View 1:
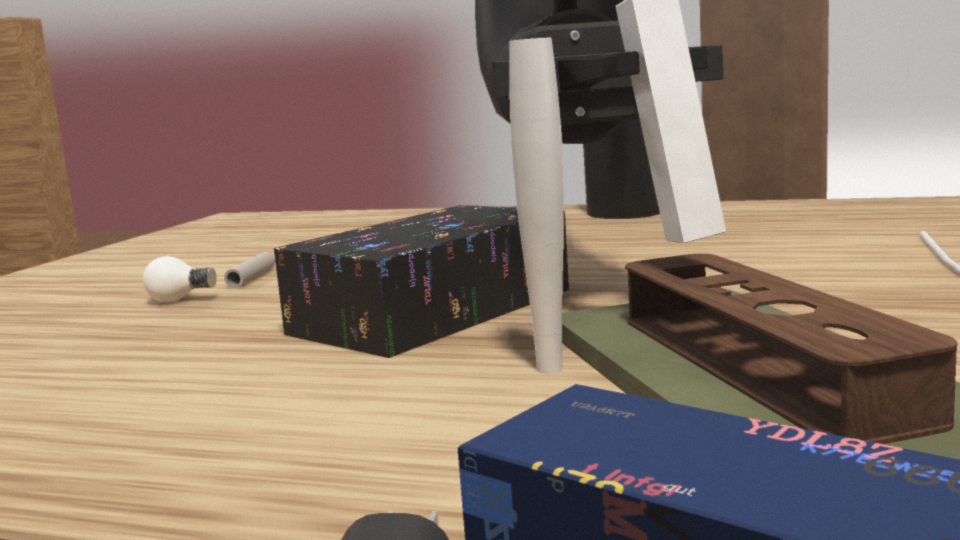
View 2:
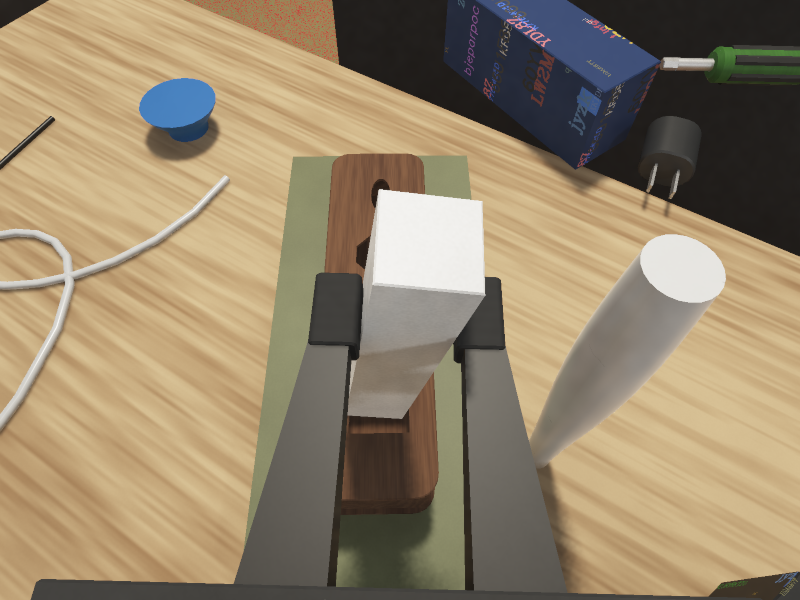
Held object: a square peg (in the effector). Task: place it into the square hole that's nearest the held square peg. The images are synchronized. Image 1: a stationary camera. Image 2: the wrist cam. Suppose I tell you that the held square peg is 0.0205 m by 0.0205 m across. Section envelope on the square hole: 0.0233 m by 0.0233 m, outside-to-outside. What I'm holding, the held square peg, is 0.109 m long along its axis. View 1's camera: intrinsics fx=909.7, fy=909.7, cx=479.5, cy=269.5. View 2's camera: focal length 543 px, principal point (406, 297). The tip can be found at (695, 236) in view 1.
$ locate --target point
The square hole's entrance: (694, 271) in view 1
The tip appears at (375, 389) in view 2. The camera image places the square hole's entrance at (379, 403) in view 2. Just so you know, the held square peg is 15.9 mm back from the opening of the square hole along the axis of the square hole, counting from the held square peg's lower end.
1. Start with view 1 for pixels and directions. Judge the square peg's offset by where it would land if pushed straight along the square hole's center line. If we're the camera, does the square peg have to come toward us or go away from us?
toward us
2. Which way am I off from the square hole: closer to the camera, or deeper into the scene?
Deeper into the scene.
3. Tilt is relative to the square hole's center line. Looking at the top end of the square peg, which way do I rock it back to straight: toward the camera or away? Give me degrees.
Toward the camera, 2.9°
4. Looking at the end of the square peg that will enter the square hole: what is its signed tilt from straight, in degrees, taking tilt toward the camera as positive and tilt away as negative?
2.9°
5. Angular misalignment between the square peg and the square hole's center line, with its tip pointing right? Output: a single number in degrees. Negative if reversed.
+10.2
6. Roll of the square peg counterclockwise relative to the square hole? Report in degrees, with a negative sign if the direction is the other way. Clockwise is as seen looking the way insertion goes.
-2.4
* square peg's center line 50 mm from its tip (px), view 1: (672, 128)
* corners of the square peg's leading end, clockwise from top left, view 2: (349, 360), (403, 364), (401, 419), (345, 415)
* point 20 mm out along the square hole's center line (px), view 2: (377, 384)
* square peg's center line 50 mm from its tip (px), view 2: (391, 344)
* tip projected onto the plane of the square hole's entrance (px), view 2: (376, 404)
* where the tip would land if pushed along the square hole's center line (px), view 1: (696, 270)
